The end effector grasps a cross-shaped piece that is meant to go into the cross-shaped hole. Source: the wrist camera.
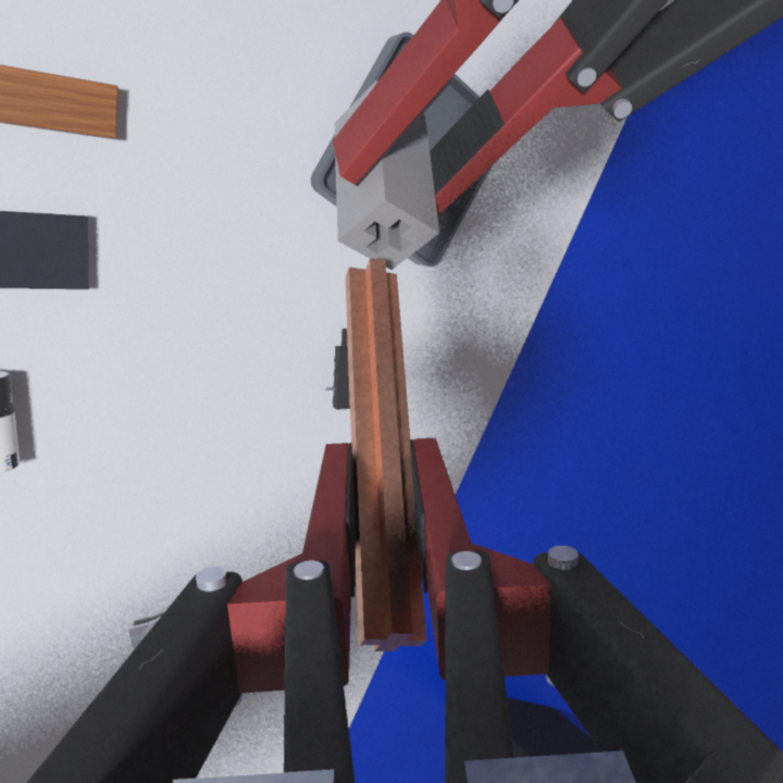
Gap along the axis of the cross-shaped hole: 8.0 mm
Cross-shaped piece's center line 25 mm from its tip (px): (375, 354)
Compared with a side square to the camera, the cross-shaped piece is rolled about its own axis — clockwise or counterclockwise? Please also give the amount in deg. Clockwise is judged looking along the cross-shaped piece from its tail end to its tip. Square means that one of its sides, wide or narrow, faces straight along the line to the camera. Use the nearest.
17.3° clockwise
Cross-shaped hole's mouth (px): (388, 237)
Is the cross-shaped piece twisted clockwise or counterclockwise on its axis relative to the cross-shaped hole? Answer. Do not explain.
Counterclockwise
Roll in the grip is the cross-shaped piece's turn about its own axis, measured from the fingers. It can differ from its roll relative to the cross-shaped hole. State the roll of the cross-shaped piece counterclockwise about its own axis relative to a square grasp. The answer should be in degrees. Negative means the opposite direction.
-17.2
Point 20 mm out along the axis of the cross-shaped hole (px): (392, 297)
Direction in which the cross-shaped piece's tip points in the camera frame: [-0.06, -0.85, 0.53]
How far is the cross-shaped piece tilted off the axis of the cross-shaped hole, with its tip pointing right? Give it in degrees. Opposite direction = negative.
-0.1
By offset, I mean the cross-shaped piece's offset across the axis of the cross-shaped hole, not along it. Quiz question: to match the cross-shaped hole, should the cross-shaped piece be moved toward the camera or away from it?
Toward it
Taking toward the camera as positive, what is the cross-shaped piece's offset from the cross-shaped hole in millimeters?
-5.3 mm
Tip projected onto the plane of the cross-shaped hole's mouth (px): (369, 252)
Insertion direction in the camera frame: [-0.06, -0.85, 0.53]
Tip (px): (371, 275)
